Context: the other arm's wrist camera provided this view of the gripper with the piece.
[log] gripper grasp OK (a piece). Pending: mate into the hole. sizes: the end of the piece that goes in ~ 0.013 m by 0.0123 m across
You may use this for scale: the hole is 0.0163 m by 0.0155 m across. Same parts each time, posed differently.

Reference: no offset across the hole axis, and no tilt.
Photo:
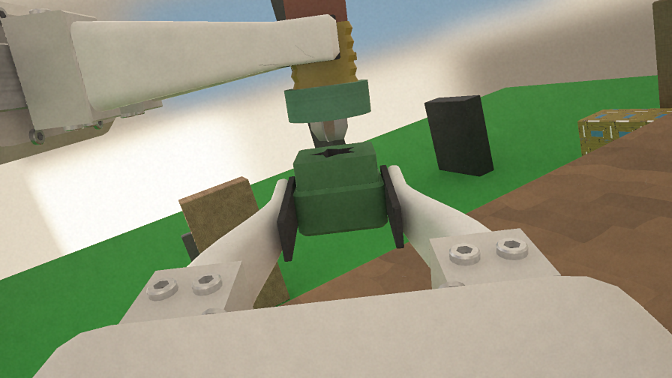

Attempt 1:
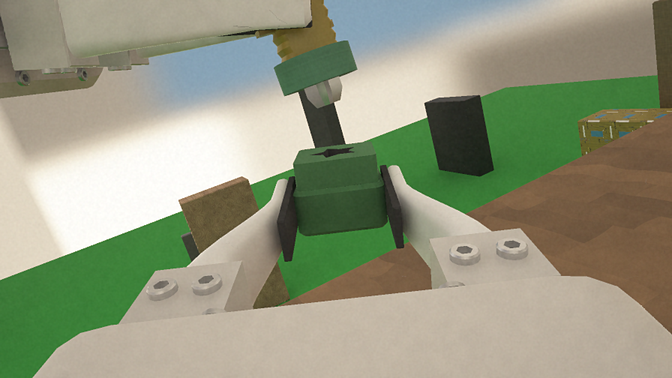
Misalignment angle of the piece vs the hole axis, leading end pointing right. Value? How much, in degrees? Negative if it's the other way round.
12
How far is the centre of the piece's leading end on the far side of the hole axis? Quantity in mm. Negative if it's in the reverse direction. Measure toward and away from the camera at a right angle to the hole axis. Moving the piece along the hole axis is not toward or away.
11.8
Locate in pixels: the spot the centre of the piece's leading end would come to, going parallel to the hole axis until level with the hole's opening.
(333, 146)
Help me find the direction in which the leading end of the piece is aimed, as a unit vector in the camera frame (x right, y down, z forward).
[0.34, 0.92, 0.20]
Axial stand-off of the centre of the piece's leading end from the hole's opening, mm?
15.1 mm

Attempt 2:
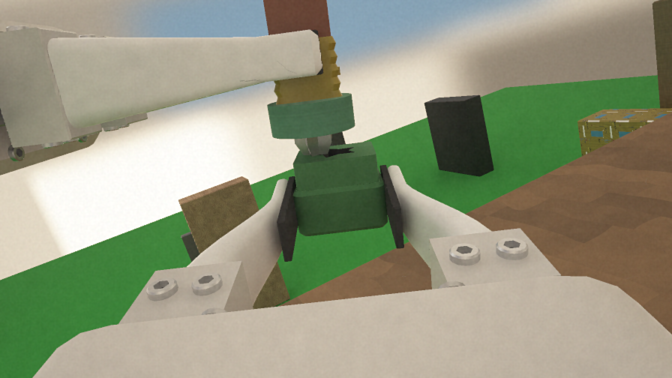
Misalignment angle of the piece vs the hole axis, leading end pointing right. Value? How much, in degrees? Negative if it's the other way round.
0
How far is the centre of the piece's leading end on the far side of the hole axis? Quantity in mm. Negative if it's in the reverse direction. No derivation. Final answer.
-1.5
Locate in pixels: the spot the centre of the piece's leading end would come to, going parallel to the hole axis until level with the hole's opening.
(317, 155)
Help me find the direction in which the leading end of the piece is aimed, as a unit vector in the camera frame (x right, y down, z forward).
[0.12, 0.95, 0.29]
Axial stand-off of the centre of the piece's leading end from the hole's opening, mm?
0.6 mm

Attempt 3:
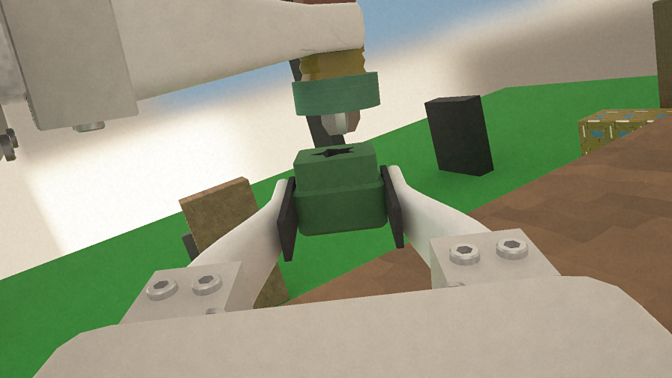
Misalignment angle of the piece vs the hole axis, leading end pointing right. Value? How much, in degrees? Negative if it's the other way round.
0
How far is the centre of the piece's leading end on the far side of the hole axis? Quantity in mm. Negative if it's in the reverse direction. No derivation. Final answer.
-3.0
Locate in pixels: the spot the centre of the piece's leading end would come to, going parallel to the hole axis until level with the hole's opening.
(343, 152)
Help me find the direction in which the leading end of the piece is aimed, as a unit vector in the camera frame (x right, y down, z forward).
[0.12, 0.96, 0.27]
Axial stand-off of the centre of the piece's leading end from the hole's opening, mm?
6.5 mm

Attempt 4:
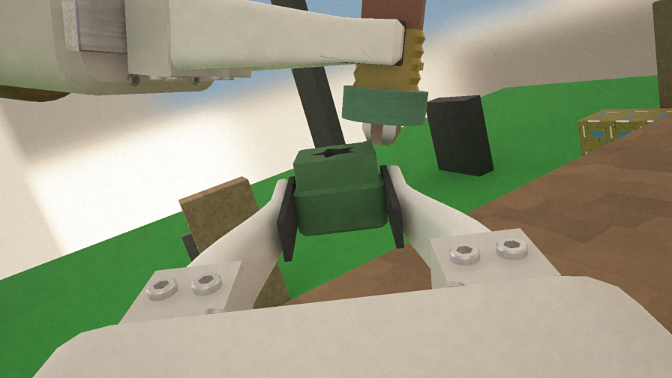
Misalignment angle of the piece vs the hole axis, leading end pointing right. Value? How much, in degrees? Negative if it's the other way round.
-11
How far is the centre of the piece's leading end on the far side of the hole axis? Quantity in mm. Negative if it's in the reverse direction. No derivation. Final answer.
-0.1
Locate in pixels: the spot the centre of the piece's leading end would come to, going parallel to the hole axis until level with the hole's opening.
(380, 146)
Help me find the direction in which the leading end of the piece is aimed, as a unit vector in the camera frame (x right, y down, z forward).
[-0.07, 0.96, 0.26]
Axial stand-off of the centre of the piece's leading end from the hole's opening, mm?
1.0 mm
